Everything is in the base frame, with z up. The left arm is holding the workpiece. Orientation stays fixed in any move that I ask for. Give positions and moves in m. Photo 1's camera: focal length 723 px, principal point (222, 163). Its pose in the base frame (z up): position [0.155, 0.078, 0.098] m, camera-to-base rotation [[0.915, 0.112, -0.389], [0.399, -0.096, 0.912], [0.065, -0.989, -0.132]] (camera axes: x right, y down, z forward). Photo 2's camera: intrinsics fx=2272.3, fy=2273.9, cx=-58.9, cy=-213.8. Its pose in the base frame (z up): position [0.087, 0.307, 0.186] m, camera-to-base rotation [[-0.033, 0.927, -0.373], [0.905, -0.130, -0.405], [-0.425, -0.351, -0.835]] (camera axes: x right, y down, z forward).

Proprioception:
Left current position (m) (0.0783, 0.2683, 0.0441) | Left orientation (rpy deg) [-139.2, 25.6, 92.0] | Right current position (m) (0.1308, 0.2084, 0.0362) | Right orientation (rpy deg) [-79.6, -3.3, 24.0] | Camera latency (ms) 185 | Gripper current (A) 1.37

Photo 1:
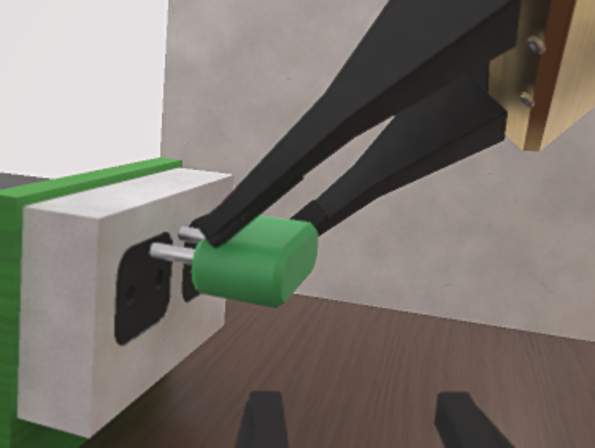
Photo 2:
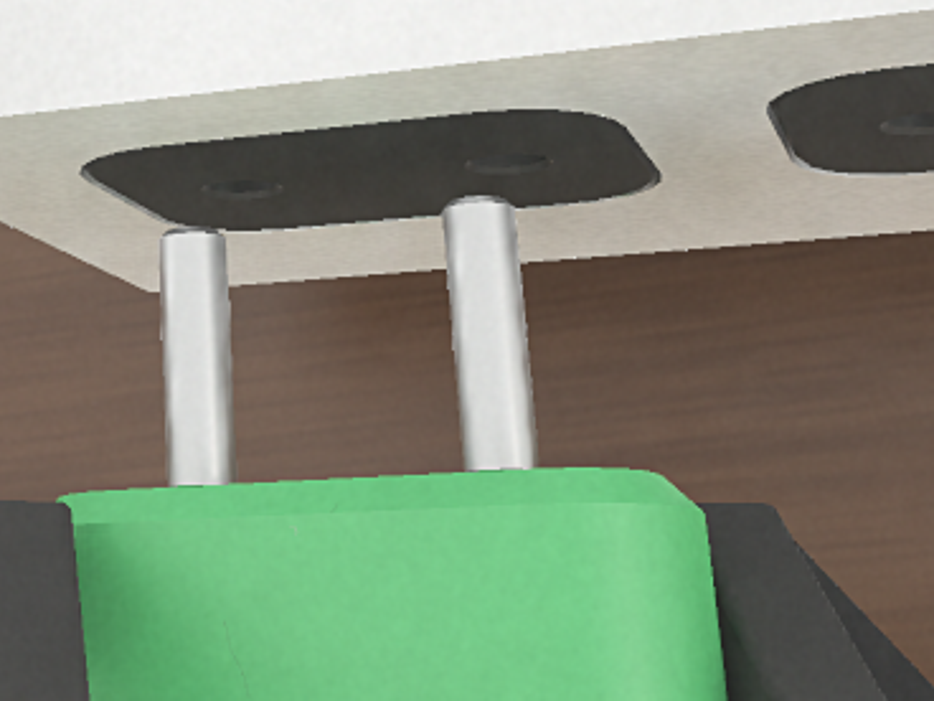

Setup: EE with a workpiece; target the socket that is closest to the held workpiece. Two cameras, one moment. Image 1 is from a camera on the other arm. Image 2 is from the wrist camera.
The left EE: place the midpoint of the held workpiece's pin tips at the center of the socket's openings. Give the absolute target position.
(0.0726, 0.2672, 0.0293)
